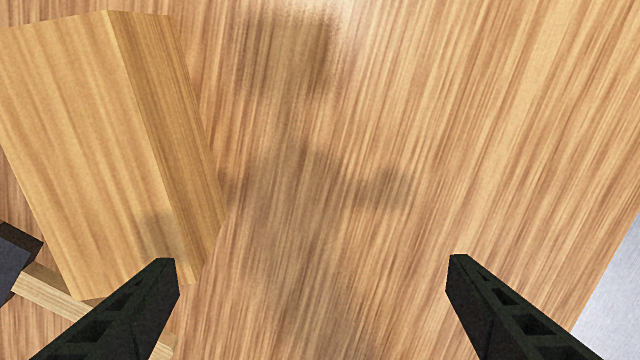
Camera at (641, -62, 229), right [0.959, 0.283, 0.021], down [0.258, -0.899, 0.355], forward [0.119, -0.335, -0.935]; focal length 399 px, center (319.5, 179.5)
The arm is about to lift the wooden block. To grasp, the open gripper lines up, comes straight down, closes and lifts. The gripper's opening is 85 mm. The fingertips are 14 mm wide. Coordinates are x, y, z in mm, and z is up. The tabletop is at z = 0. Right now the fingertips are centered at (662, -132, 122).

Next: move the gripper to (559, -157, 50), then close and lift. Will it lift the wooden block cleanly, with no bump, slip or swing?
No
